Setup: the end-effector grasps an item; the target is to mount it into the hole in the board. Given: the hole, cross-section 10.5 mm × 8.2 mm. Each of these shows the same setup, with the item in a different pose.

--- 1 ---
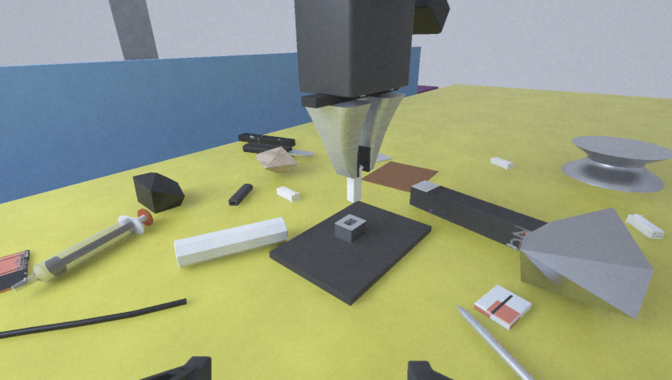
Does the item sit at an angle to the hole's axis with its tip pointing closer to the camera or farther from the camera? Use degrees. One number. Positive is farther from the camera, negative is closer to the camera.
0
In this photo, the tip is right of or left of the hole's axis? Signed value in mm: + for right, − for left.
3
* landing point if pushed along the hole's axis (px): (354, 222)
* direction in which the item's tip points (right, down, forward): [0.01, 0.91, 0.42]

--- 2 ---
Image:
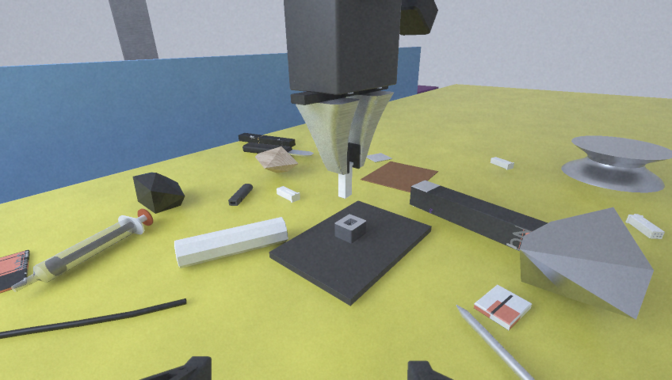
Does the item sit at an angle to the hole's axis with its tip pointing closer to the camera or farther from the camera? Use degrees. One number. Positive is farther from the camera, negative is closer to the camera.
1
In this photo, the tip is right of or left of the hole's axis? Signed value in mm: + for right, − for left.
-5
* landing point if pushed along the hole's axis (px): (345, 218)
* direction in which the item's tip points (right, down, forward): [0.01, 0.90, 0.44]

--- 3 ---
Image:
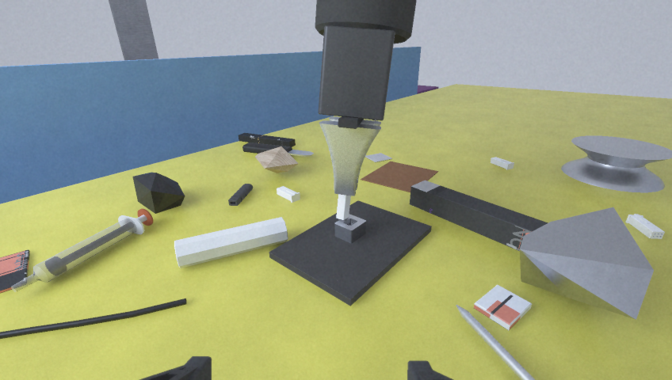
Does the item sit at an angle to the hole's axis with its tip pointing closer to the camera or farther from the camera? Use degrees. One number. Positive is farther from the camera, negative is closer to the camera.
-8
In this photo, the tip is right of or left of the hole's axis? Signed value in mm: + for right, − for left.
-7
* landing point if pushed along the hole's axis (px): (342, 218)
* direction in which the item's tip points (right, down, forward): [-0.09, 0.95, 0.29]

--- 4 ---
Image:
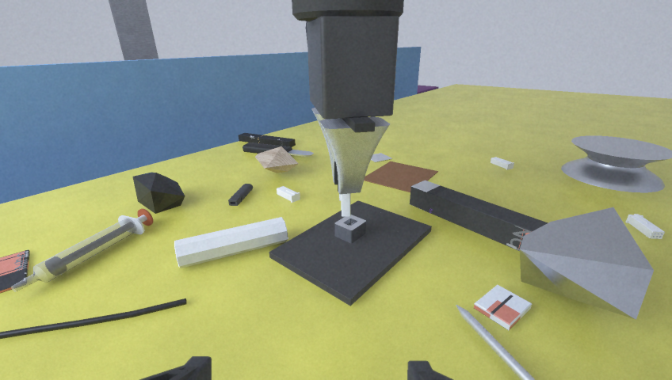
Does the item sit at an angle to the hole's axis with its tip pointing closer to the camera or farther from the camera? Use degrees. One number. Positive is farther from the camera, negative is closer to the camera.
1
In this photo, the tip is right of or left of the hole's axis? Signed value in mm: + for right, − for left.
-4
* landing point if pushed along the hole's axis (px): (346, 222)
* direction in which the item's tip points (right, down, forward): [0.03, 0.90, 0.43]

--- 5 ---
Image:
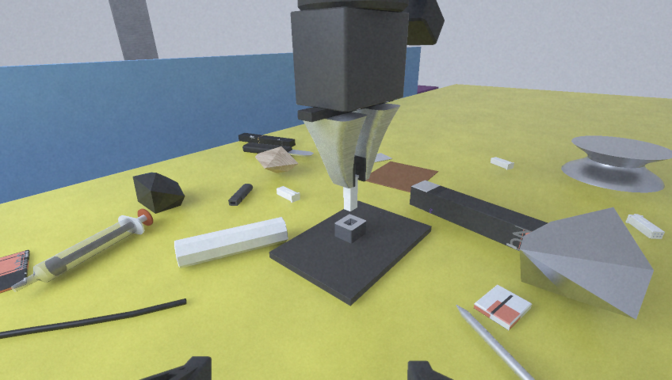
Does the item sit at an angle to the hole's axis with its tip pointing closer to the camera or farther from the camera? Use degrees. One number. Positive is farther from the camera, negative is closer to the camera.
0
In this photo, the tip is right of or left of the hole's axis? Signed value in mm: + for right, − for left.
0
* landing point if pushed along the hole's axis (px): (350, 222)
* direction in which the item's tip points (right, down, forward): [0.01, 0.91, 0.42]

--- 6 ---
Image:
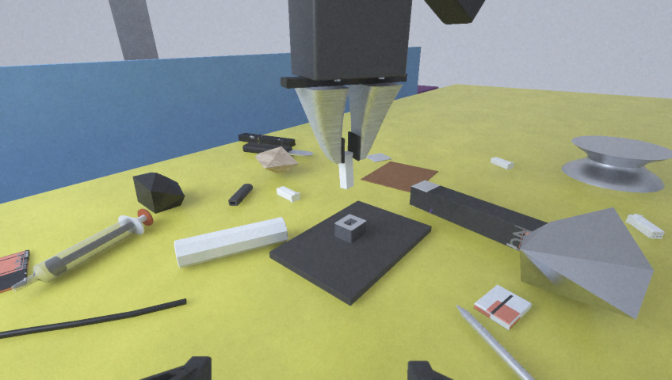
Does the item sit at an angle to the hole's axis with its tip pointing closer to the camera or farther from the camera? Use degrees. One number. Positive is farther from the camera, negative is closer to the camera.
0
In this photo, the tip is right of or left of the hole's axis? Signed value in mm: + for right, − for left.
-3
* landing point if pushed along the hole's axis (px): (347, 218)
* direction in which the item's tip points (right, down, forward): [0.07, 0.91, 0.41]

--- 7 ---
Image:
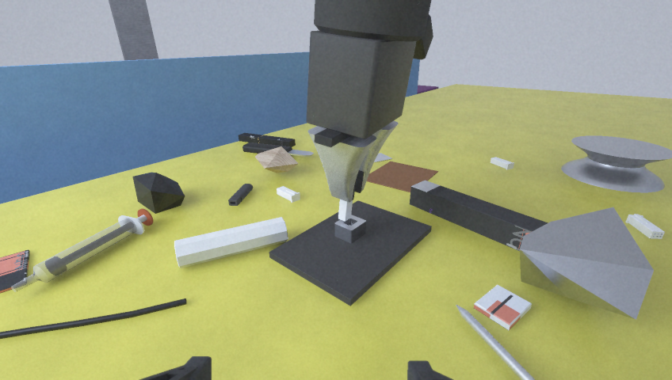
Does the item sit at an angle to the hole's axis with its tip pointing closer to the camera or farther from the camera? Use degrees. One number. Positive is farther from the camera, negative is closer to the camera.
3
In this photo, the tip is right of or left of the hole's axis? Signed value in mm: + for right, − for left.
-5
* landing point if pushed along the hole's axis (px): (344, 219)
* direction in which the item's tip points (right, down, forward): [-0.07, 0.89, 0.46]

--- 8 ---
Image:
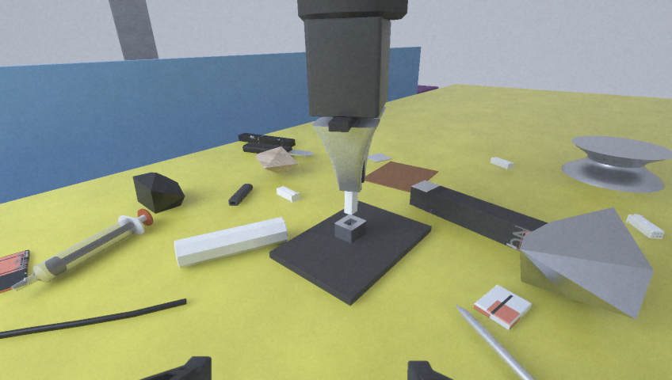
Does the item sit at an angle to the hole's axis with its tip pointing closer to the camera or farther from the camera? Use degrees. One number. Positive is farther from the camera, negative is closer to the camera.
-2
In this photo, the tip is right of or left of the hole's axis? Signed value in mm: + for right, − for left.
0
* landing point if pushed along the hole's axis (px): (350, 220)
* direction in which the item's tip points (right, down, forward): [-0.01, 0.92, 0.39]
